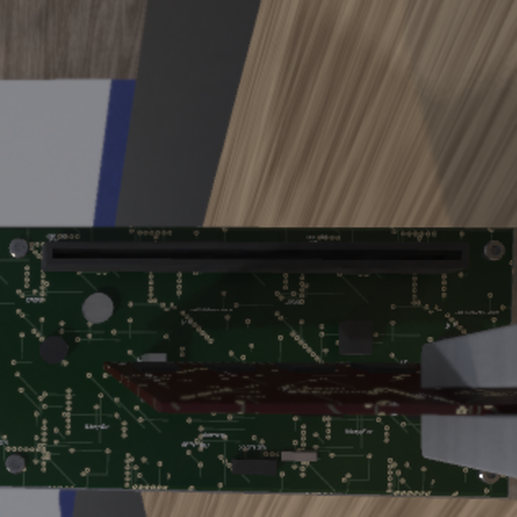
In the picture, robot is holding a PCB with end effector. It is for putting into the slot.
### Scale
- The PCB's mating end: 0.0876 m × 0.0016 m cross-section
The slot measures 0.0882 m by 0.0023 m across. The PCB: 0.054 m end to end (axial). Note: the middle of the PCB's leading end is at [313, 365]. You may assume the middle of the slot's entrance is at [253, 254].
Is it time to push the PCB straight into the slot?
No. Tilt the PCB's tail end 8 deg toward the top of the picture and 5 deg away from the viewer, pivoting on its leading end. Move the PCB 0.0267 m toward the top of the picture and 0.0031 m toward the viewer. Then push it straight in.
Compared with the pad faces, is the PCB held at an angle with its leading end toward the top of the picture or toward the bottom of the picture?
Up
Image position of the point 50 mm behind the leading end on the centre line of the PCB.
[466, 404]
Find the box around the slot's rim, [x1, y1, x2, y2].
[59, 248, 454, 260]
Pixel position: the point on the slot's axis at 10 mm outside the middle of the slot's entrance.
[273, 244]
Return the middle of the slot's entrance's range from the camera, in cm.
17.6 cm
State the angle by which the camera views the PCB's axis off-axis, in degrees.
24 deg
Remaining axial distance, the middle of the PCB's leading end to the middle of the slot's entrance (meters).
0.0056 m
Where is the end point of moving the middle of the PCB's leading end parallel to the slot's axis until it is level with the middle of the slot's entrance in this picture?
[301, 366]
